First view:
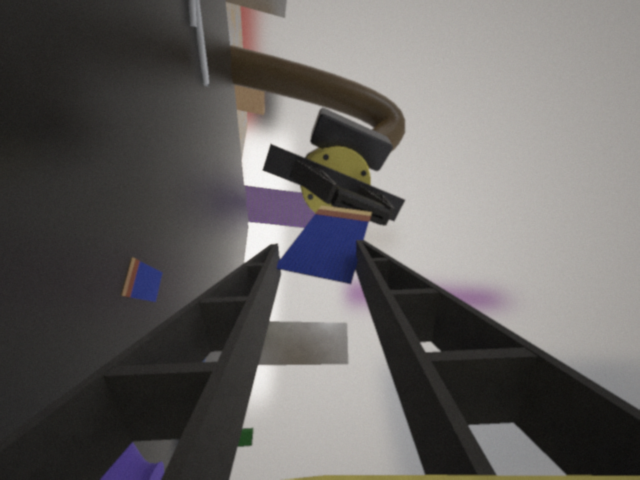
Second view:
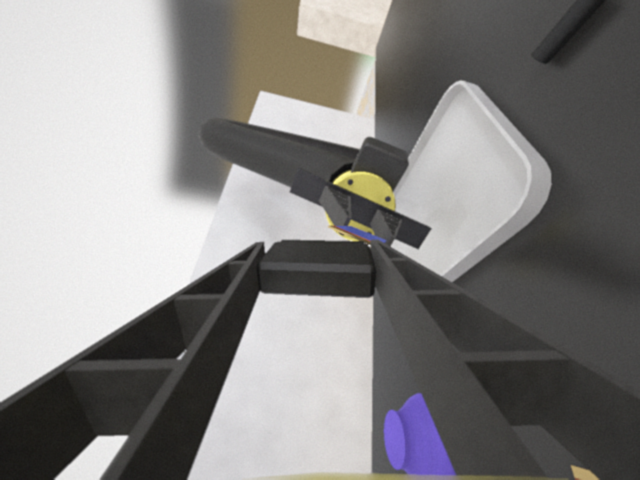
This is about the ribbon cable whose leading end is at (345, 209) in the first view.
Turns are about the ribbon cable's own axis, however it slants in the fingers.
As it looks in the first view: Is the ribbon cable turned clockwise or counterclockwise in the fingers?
Clockwise
